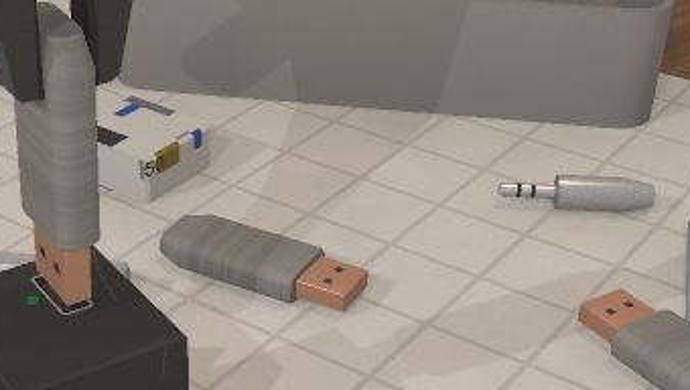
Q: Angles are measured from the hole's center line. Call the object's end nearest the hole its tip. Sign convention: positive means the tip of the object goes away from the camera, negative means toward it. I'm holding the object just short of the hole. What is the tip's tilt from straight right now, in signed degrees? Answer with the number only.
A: 4
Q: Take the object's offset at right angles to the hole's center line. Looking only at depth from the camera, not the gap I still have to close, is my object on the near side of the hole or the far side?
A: It's on the near side.
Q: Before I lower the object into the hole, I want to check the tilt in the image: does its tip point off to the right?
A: No
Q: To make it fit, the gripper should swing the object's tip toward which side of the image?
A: Right
